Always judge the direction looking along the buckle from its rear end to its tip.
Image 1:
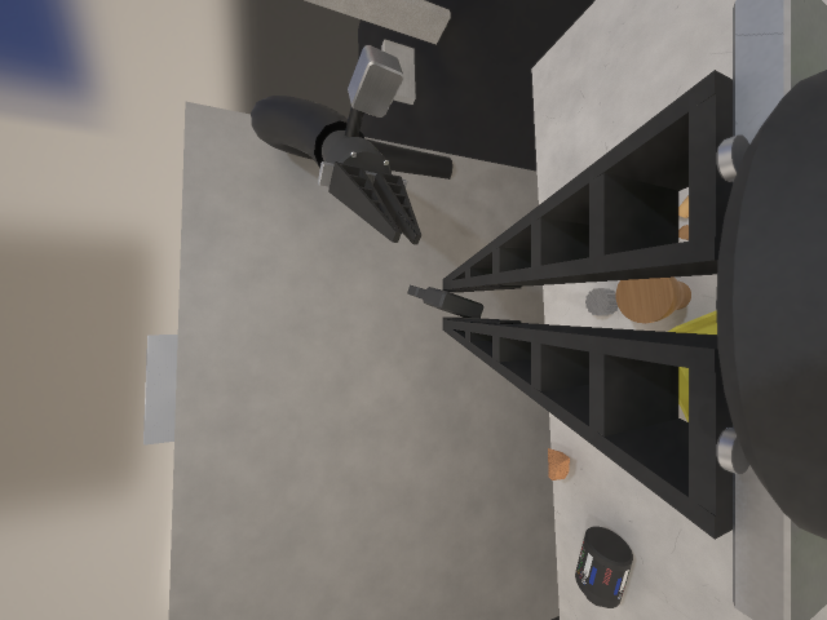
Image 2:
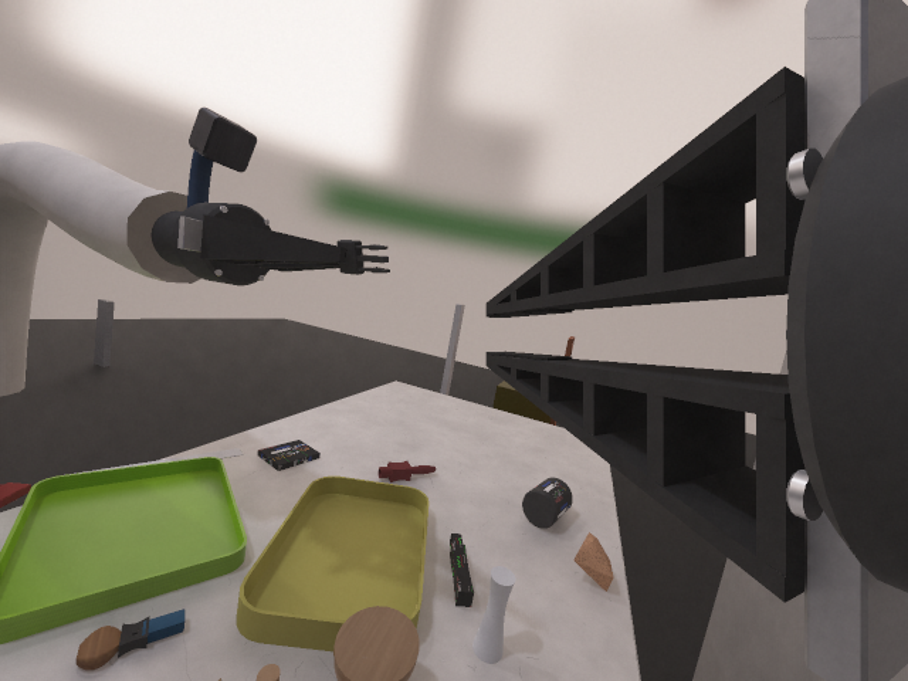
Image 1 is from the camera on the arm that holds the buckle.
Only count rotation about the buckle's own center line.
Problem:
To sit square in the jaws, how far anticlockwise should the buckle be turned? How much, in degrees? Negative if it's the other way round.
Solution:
16
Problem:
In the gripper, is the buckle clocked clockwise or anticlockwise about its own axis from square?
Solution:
clockwise
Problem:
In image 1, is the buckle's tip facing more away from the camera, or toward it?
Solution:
away
